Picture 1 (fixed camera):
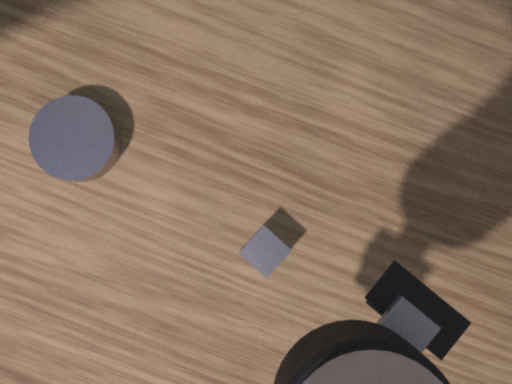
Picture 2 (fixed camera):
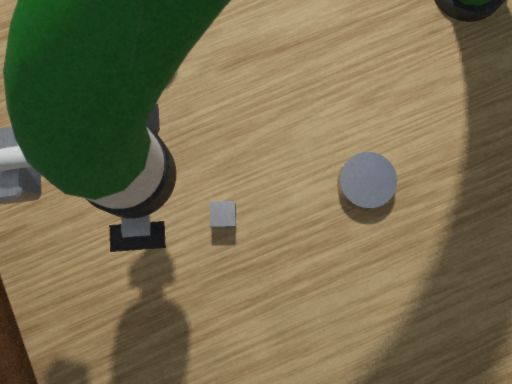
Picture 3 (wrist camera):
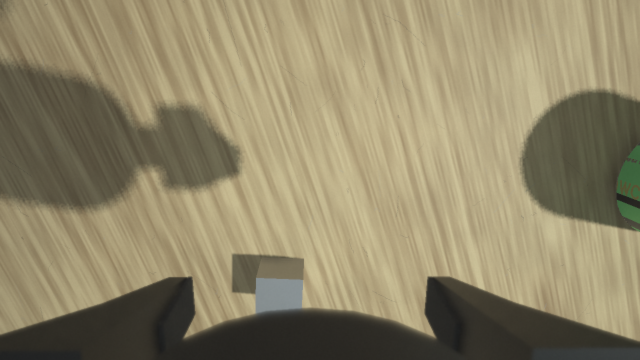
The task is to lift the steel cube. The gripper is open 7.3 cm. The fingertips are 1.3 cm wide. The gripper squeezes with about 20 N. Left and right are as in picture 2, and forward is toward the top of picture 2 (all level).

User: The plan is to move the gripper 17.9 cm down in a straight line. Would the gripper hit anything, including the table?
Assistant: Yes
